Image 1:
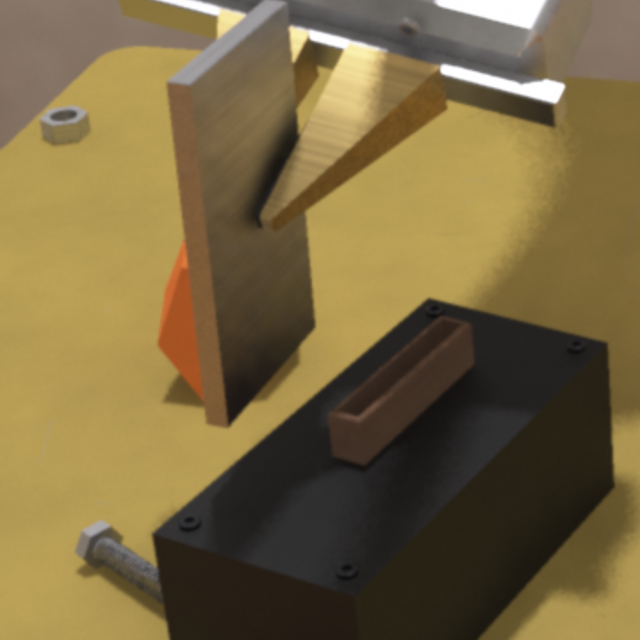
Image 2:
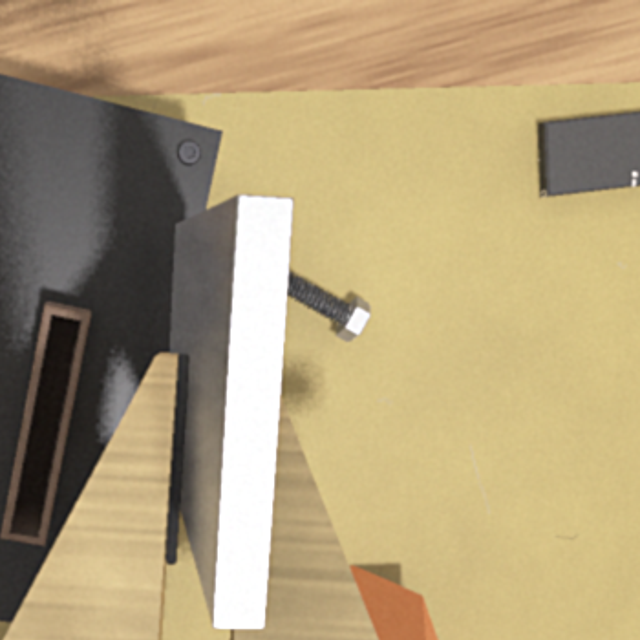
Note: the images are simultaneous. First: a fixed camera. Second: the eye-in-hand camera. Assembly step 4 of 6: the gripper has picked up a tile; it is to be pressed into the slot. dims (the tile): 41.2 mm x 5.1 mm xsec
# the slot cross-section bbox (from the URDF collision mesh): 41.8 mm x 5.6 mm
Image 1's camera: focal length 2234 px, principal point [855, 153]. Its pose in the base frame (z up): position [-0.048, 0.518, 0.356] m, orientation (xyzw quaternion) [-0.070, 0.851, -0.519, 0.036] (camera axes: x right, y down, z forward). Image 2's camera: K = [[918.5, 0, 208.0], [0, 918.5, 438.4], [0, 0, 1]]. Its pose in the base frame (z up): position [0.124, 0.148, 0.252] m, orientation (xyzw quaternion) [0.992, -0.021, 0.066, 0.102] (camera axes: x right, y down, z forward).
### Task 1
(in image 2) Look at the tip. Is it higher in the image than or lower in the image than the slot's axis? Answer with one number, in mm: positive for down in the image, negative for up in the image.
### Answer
-15.9
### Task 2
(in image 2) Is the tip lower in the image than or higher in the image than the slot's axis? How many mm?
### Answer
Higher, 15.9 mm
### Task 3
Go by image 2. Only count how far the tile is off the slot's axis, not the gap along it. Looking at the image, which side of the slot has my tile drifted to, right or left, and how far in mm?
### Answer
Right, 25.4 mm
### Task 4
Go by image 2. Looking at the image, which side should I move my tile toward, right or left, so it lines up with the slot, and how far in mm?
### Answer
Left, 25.4 mm
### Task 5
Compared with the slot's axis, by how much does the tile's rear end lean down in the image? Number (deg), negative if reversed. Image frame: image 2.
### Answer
0
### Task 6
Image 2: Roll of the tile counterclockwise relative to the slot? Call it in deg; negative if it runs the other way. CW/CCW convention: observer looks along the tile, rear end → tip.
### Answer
10
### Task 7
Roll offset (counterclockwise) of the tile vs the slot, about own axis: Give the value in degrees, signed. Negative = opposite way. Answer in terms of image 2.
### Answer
10
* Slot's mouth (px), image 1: [401, 366]
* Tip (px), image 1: [263, 374]
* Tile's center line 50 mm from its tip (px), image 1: [242, 173]
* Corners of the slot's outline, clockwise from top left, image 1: [336, 410], [442, 318], [462, 323], [358, 416]
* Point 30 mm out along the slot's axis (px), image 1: [390, 249]
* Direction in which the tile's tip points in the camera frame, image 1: [-0.04, 0.88, 0.47]
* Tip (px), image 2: [184, 342]
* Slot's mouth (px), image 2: [44, 428]
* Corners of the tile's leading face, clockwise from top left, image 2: [175, 224], [204, 226], [192, 455], [164, 454]
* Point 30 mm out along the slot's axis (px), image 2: [37, 466]
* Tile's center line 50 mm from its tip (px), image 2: [215, 379]
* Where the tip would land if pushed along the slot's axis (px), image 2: [181, 340]
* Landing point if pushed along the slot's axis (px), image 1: [265, 392]
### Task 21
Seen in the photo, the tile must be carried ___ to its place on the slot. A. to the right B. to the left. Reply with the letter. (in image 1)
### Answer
A
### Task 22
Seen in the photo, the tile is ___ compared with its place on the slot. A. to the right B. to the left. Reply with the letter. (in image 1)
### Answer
B
